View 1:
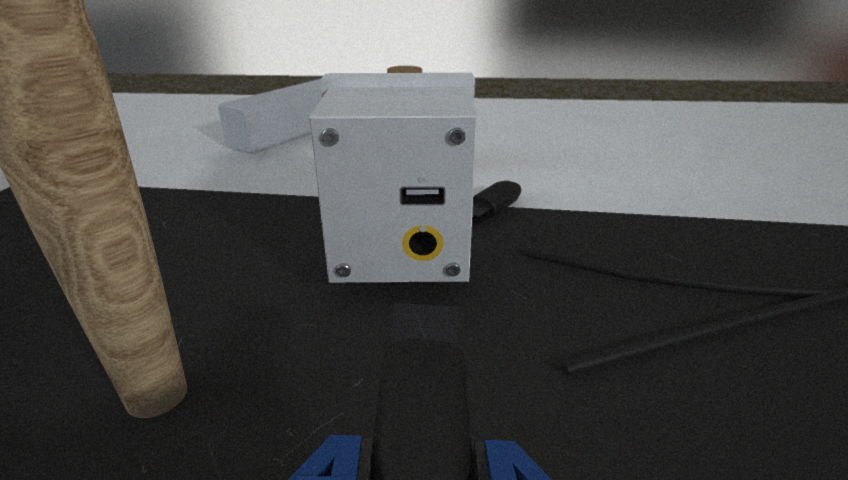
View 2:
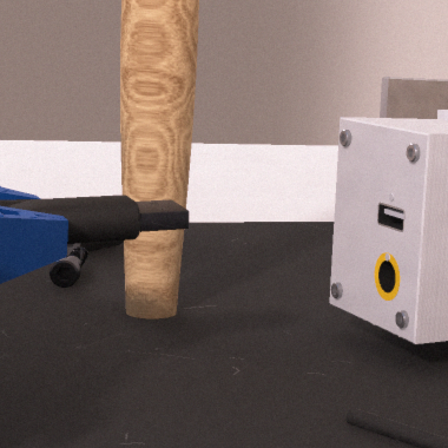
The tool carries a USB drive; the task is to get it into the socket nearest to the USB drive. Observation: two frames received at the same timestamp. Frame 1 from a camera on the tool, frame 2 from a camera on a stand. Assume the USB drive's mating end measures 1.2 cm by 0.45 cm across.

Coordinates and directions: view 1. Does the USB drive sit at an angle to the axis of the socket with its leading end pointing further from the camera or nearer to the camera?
Nearer
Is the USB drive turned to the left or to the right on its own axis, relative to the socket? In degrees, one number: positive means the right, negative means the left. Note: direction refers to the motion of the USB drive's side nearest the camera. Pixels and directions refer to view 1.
+4
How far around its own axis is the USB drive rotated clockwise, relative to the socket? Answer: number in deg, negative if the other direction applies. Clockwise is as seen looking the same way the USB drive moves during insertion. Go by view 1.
+4
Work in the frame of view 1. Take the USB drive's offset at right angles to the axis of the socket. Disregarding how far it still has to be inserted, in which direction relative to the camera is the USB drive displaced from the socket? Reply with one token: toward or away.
toward
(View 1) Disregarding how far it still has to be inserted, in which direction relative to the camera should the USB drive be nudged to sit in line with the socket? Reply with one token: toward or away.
away
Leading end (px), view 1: (425, 313)
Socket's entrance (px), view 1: (422, 196)
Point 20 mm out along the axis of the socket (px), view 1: (423, 227)
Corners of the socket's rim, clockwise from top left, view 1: (401, 188), (444, 187), (443, 203), (401, 204)
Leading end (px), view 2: (180, 213)
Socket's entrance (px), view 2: (390, 217)
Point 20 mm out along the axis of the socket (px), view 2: (325, 219)
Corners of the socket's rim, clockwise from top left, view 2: (379, 203), (404, 211), (403, 230), (378, 222)
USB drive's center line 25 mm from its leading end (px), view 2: (75, 220)
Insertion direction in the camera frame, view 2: [0.84, -0.03, 0.55]
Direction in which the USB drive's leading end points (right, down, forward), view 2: [0.85, -0.07, 0.52]
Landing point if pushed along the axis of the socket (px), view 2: (391, 208)
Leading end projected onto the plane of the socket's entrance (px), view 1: (422, 188)
